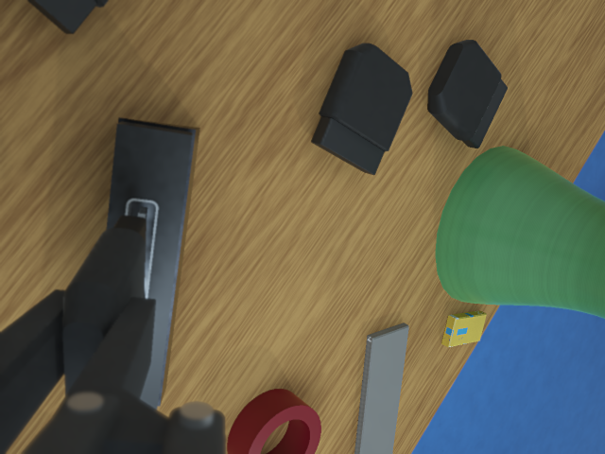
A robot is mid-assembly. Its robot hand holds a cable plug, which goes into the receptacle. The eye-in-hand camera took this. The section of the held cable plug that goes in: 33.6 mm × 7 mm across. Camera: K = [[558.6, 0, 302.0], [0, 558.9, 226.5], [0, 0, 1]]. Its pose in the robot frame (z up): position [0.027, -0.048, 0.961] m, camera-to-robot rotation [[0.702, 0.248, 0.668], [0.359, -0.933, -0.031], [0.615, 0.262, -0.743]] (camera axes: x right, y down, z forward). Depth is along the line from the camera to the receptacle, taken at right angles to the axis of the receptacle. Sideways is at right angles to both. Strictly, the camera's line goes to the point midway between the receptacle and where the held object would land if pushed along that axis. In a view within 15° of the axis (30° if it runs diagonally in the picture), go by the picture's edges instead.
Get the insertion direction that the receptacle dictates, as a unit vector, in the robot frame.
[0.44, 0.12, -0.89]
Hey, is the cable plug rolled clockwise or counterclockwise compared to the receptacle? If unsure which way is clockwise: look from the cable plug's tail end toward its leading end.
counterclockwise
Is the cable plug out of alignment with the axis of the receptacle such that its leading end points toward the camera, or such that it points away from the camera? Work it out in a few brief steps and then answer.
Leading end at (132, 271)
30 mm back along its center line: (101, 338)
If it were straight, that would be at (119, 313)
The difference has a component of 30.3 px away from the camera
At about 4.23 px/mm, that's 30.3 / 4.23 = 7.2 mm
Its tail end leans asin(7.2 / 30) = 14° that way, so its leading end points toward the camera
Answer: toward
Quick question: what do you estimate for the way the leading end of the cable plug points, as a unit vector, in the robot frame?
[0.47, 0.35, -0.81]
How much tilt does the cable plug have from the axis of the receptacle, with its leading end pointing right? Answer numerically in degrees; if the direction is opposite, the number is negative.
4
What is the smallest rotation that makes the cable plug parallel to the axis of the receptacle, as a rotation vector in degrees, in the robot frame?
[-13, 3, -6]
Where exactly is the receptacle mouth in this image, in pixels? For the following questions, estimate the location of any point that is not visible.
(136, 258)
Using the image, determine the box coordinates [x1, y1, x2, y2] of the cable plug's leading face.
[118, 214, 146, 323]
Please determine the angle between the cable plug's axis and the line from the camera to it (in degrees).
33 degrees
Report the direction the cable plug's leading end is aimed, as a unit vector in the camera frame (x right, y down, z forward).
[-0.04, -0.43, 0.90]
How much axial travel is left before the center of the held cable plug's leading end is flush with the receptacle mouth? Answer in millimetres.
12.4 mm
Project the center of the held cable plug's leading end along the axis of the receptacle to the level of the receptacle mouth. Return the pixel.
(136, 258)
